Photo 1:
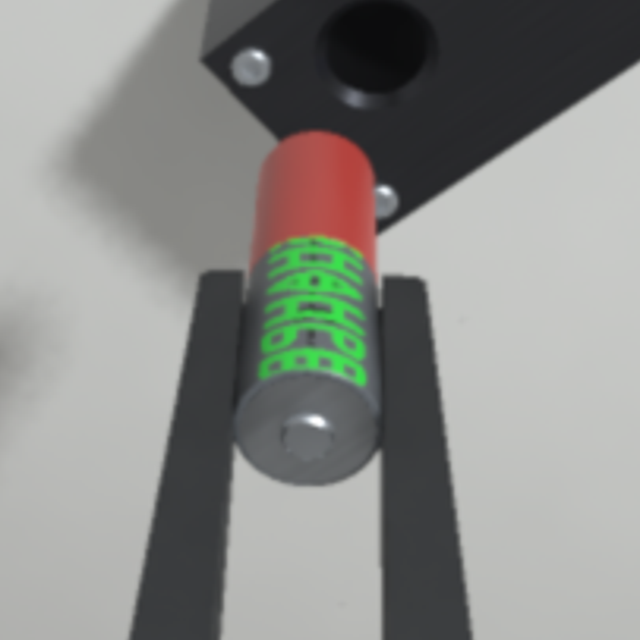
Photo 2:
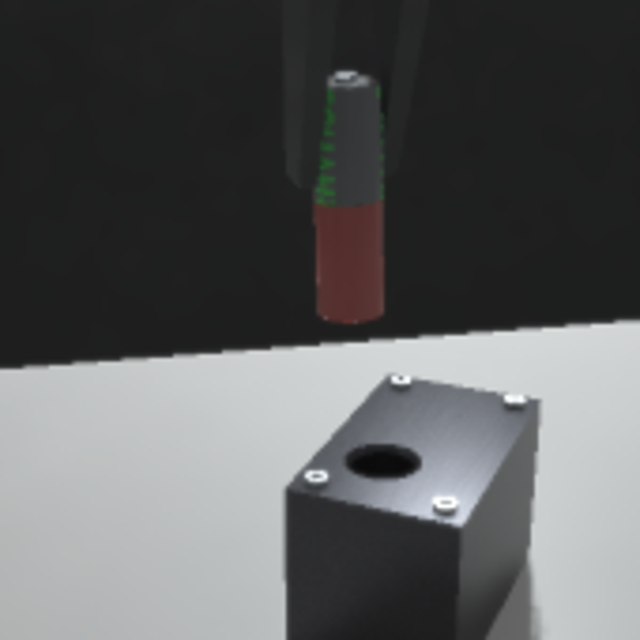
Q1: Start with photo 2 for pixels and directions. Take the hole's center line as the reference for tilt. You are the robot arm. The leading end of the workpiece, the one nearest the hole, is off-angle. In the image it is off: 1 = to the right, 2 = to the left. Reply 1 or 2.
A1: 1
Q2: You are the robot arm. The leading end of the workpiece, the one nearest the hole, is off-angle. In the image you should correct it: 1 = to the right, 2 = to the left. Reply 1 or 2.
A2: 2
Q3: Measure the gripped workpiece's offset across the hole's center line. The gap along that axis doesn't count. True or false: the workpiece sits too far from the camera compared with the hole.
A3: False
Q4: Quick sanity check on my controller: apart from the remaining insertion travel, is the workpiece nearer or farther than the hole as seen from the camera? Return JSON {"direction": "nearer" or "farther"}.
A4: {"direction": "nearer"}
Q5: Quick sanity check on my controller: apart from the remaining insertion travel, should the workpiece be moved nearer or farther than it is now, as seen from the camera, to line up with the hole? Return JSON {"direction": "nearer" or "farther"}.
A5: {"direction": "farther"}
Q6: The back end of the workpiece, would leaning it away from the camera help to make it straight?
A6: No
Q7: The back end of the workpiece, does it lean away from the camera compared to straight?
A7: Yes
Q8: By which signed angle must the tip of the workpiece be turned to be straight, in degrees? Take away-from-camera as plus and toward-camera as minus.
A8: +3°
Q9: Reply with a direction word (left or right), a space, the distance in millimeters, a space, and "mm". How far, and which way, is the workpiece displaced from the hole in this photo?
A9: left 7.8 mm
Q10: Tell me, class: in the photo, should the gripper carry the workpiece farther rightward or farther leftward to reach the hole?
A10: It should carry it farther rightward.
